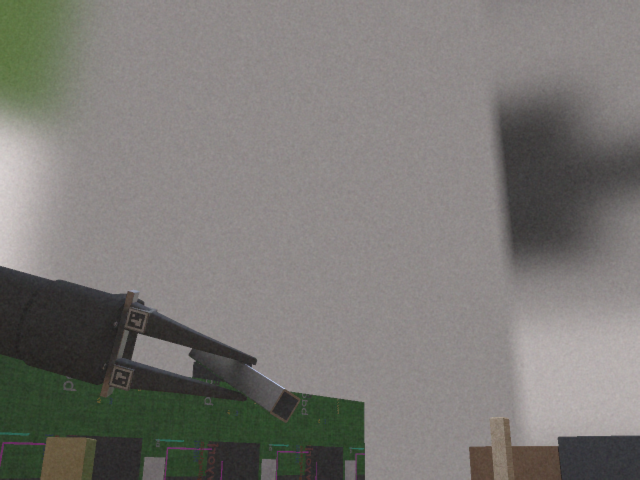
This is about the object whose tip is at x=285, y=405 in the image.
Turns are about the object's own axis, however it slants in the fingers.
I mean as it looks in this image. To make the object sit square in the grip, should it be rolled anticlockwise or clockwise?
Anticlockwise
